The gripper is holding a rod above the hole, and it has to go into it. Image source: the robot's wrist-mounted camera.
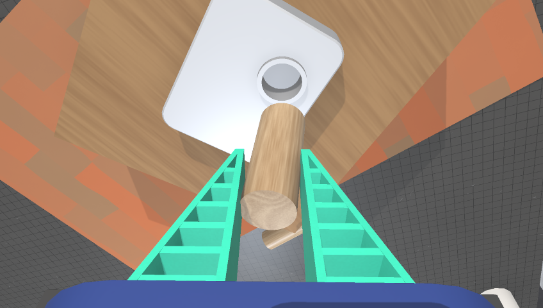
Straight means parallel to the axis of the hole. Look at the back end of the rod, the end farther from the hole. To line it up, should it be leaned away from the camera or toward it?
Toward it

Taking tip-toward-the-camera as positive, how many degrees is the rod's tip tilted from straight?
4 degrees

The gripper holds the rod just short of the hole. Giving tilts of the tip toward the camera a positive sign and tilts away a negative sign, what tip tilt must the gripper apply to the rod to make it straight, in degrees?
-4°

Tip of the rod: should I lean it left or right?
Left.

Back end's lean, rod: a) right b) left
b

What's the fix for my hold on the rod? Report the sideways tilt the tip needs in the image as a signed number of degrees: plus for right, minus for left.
-7°
